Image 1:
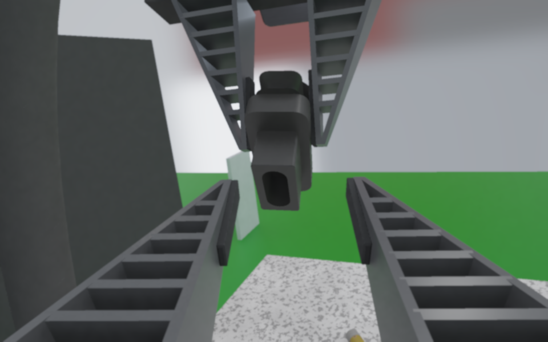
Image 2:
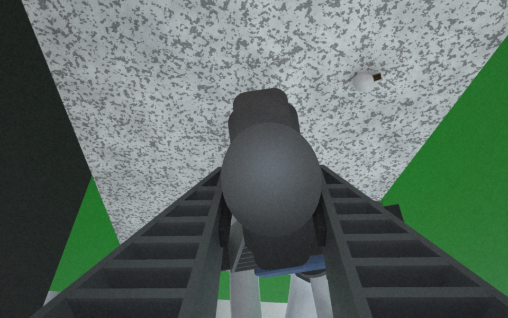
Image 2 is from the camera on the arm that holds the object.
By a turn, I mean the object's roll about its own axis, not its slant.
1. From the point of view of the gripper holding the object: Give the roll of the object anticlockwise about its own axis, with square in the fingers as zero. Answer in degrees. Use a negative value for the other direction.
7
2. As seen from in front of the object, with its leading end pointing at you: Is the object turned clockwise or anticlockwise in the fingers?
Clockwise
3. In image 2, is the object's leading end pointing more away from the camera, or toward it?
Away
